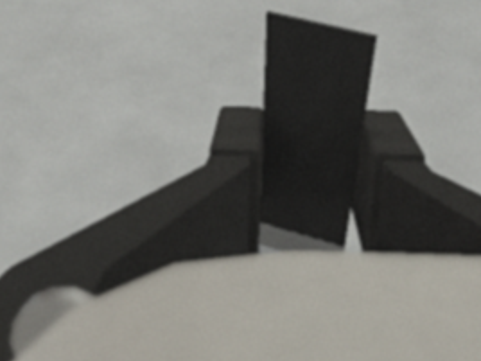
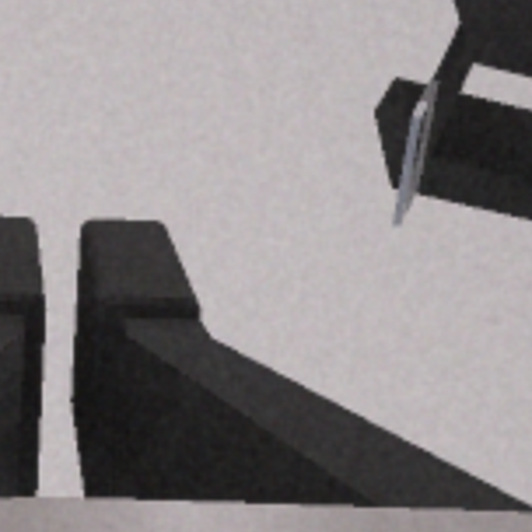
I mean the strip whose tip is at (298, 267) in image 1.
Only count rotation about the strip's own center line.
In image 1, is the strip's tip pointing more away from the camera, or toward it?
Away

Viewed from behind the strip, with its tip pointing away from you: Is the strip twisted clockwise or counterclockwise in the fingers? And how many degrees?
19° clockwise
